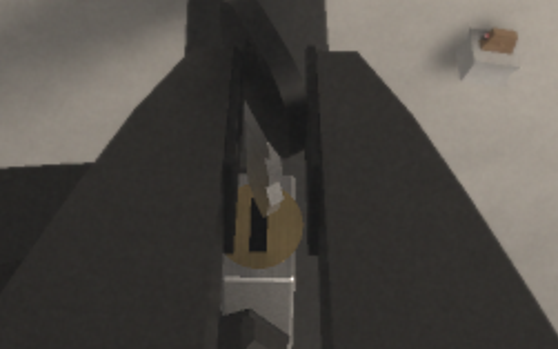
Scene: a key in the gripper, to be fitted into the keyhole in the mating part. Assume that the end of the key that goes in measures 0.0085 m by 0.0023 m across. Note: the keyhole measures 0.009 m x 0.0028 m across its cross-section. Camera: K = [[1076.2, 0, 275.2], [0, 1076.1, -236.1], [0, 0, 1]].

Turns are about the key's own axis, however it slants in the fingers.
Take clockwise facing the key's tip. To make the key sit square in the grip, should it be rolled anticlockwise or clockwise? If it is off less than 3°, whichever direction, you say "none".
Anticlockwise
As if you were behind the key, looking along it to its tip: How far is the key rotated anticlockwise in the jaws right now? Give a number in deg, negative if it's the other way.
+29
